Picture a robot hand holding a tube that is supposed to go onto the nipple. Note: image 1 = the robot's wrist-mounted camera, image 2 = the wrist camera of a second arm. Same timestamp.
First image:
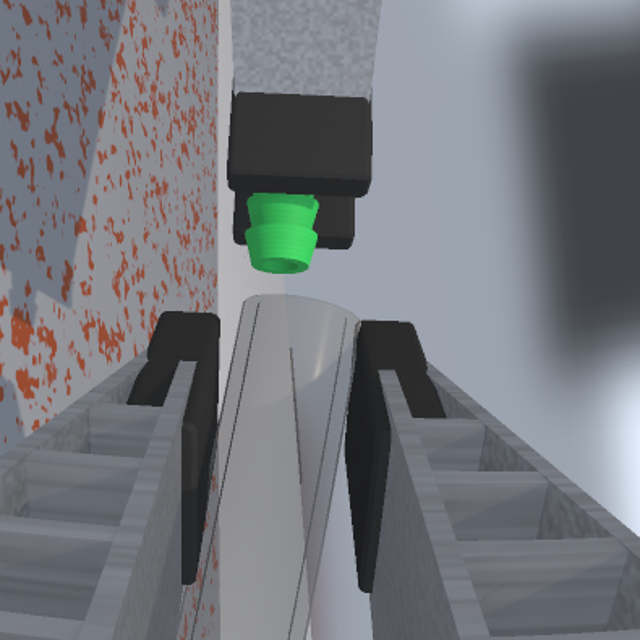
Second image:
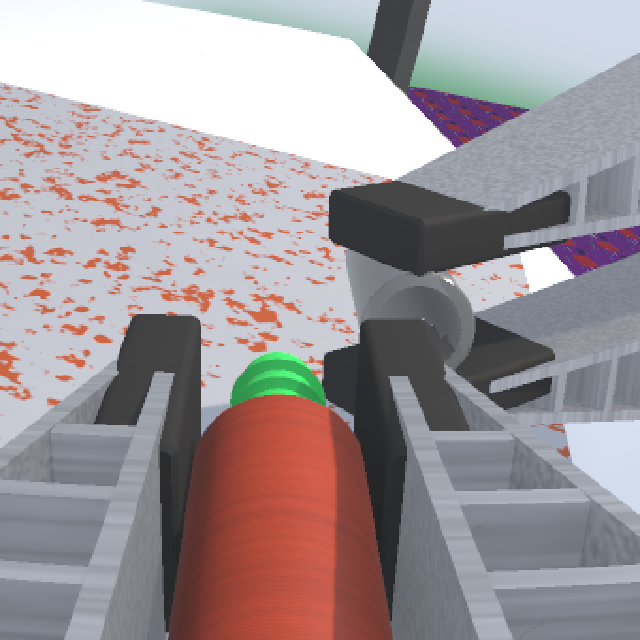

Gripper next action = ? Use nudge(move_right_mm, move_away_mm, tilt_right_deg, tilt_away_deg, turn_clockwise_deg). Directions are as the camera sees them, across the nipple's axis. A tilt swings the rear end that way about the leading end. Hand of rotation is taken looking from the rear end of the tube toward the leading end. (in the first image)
nudge(-3.1, 17.4, 8, 2, 0)
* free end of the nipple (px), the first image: [280, 266]
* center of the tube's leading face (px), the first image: [302, 313]
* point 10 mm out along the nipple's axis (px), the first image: [276, 335]
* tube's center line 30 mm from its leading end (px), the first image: [255, 562]
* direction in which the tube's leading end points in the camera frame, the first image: [0.19, -0.92, 0.36]
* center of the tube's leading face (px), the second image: [418, 329]
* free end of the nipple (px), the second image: [277, 385]
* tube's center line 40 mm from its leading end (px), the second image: [392, 270]
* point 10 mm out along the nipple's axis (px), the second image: [277, 351]
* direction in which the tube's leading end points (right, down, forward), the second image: [-0.04, 0.10, -0.99]
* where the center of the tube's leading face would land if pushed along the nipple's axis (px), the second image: [430, 364]
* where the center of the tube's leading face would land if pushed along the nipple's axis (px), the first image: [305, 227]
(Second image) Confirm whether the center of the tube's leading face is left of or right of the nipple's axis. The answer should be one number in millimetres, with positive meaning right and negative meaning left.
17.6
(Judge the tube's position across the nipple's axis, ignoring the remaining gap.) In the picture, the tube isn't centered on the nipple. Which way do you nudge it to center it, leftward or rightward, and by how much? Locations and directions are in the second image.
Leftward, 17.6 mm
